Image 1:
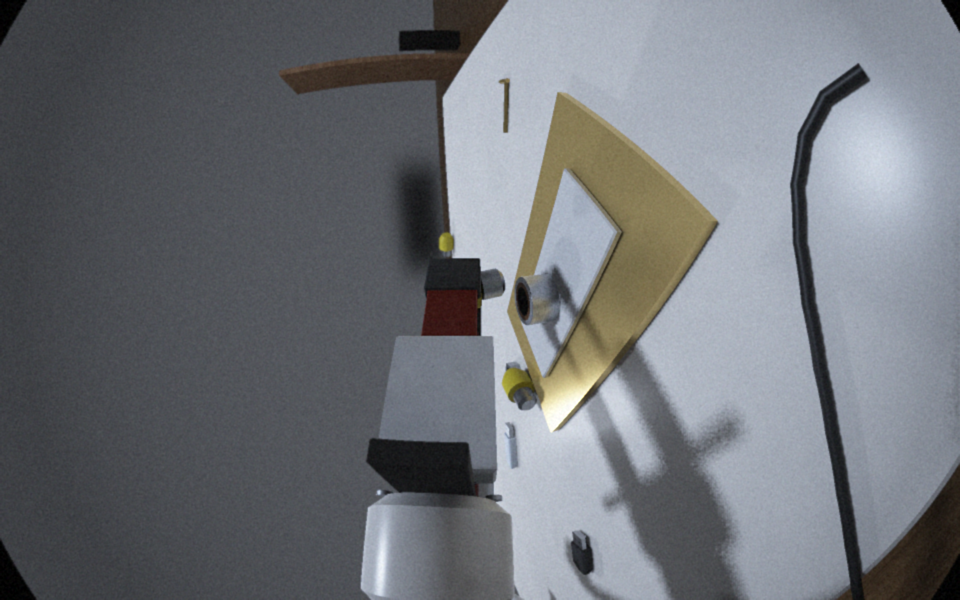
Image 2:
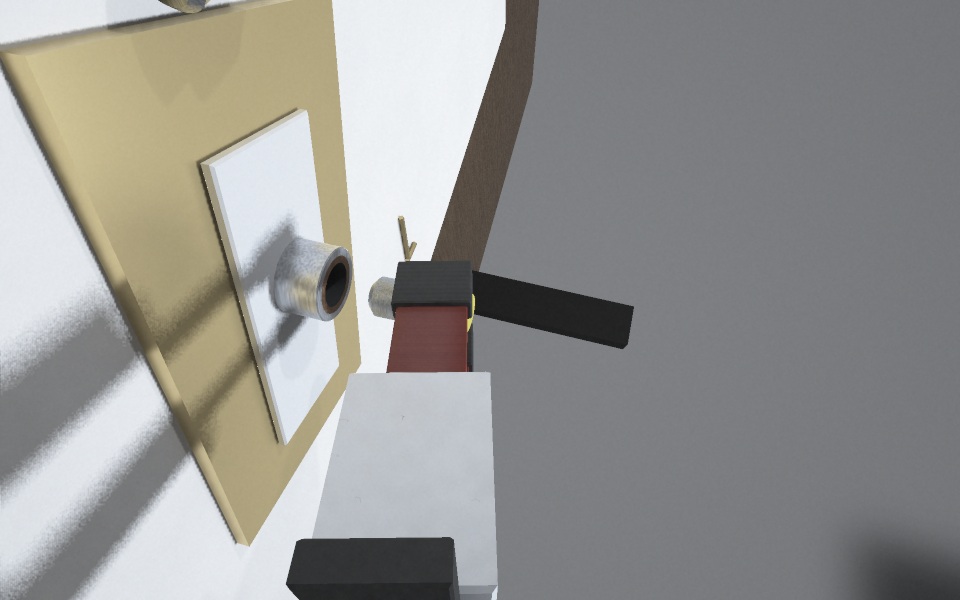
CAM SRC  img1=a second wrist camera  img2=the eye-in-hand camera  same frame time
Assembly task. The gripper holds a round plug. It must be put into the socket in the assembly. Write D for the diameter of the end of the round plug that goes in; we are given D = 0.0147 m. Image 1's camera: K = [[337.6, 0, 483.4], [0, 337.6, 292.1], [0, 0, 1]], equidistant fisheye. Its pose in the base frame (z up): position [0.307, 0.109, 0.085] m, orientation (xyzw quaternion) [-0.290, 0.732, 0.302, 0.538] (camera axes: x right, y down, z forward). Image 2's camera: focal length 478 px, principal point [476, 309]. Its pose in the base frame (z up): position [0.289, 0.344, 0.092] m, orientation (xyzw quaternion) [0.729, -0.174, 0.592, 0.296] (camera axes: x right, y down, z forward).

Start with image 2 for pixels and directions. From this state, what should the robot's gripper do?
Tilt the round plug's tail end 5° further from the camera, pivoting on its tip. Shift the round plug 0.5 mm toward the top of the picture and 11.7 mm nearer to the camera. Then slide it straight in.
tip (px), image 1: [502, 281]
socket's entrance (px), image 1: [522, 301]
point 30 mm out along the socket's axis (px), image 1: [466, 309]
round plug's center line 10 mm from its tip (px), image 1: [483, 285]
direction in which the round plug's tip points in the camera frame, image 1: [0.96, -0.21, 0.20]
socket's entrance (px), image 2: [336, 284]
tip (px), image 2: [374, 295]
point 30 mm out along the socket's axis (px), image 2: [420, 304]
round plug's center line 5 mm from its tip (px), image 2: [387, 297]
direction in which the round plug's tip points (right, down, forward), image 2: [-0.96, -0.19, 0.20]
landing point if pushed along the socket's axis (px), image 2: [349, 289]
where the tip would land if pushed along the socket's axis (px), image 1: [520, 279]
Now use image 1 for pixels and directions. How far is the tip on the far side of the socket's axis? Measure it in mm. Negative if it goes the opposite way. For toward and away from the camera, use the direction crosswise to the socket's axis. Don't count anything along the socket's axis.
-1.0
